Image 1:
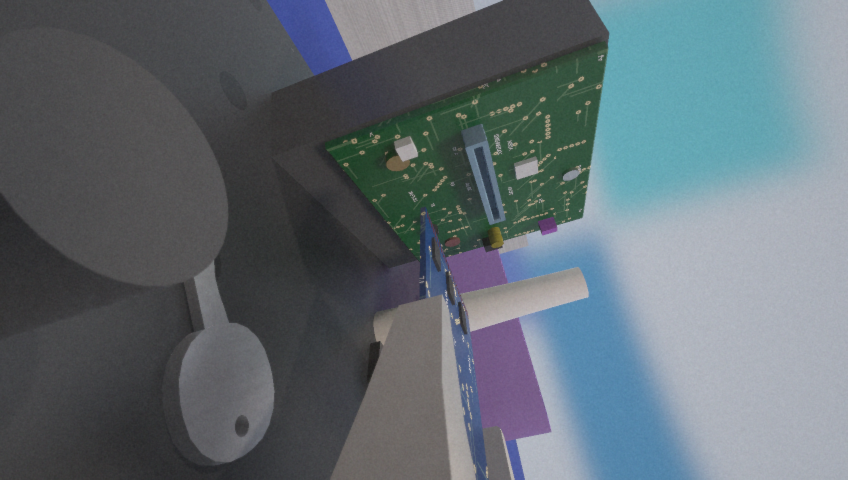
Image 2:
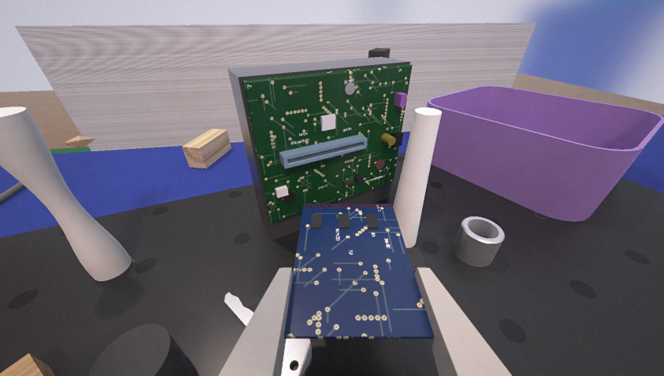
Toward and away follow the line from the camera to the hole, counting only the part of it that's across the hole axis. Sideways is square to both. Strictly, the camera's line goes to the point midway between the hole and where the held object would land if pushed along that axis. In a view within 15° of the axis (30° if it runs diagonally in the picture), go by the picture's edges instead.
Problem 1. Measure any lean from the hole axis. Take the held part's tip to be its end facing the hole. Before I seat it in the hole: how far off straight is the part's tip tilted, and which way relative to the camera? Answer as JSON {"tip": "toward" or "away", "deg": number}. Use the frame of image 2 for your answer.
{"tip": "away", "deg": 18}

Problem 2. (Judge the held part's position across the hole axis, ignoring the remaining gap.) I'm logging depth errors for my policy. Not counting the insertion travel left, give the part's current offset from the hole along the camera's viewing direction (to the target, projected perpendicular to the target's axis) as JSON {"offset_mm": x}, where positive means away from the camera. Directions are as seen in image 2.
{"offset_mm": 15.7}

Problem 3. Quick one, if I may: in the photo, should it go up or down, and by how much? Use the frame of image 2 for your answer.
Up, 14.4 mm

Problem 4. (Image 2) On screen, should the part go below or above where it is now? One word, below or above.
above

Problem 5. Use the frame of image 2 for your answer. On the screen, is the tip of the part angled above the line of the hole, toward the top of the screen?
Yes

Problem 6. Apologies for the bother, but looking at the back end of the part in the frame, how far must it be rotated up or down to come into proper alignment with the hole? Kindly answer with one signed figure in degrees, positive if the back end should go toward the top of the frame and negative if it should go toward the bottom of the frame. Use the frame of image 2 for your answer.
+23°

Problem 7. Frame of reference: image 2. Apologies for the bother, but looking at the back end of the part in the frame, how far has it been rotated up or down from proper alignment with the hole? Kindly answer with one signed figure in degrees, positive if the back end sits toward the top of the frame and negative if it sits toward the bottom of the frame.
-23°
